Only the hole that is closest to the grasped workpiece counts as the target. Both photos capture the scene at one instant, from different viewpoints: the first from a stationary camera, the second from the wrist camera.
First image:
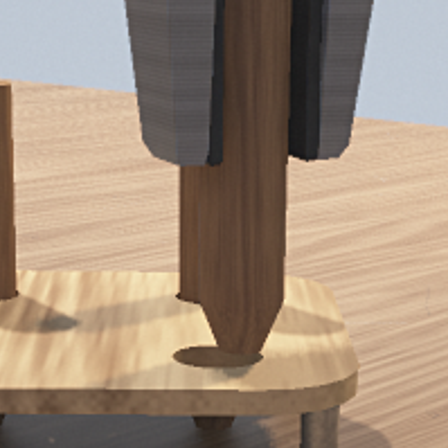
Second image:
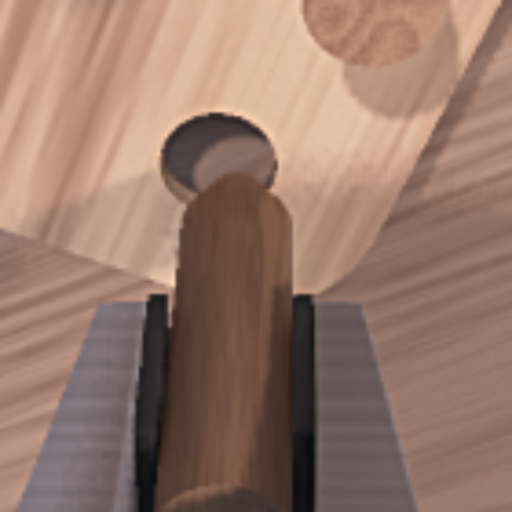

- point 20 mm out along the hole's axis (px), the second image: [211, 272]
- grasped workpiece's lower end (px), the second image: [238, 195]
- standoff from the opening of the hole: 1.5 mm
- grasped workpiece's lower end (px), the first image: [240, 349]
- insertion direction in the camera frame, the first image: [-0.02, 0.96, 0.29]

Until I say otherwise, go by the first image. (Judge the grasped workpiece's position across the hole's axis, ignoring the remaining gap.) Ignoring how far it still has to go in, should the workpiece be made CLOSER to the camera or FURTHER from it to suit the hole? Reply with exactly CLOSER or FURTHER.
FURTHER

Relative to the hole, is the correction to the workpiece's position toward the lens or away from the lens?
Away from the lens
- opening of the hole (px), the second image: [218, 164]
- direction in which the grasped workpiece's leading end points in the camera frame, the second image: [0.00, -0.58, 0.81]

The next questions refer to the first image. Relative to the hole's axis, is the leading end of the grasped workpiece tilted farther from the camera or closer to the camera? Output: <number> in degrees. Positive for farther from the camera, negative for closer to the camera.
0
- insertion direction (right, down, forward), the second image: [0.00, -0.58, 0.81]
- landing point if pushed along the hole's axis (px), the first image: [240, 360]
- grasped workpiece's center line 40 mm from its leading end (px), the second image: [227, 438]
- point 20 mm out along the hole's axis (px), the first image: [219, 206]
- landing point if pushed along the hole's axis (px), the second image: [238, 187]
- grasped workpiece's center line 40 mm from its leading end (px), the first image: [245, 38]
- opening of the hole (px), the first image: [217, 356]

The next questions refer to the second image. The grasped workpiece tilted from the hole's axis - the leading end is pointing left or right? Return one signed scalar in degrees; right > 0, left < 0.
0
